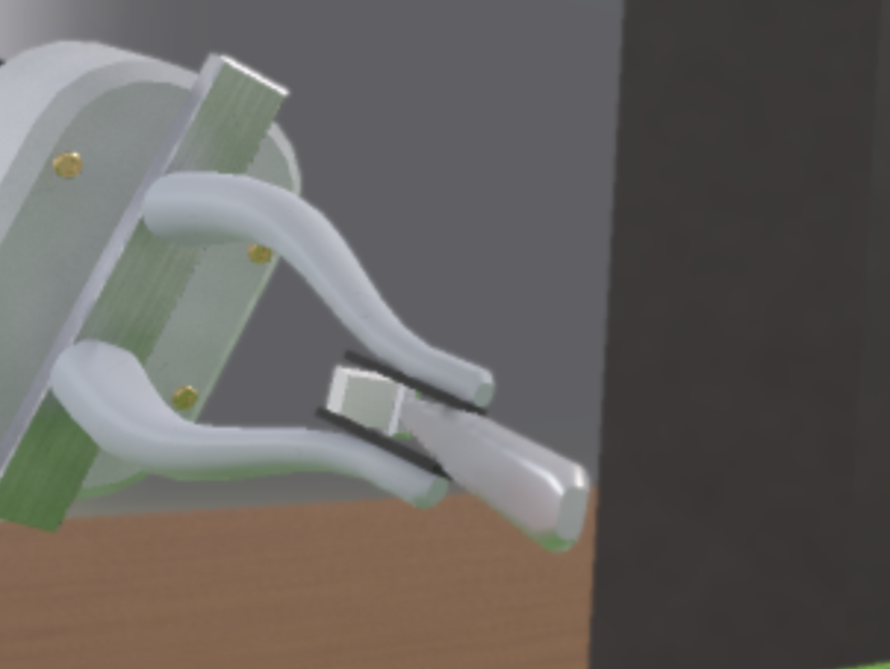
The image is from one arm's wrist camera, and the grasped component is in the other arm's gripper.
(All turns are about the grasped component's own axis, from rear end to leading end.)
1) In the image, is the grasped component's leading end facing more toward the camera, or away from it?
Toward

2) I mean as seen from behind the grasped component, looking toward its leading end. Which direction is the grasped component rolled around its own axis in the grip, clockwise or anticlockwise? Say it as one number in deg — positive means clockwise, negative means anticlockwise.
14

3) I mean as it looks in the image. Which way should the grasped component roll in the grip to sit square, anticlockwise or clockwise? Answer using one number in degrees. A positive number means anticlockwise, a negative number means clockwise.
-14
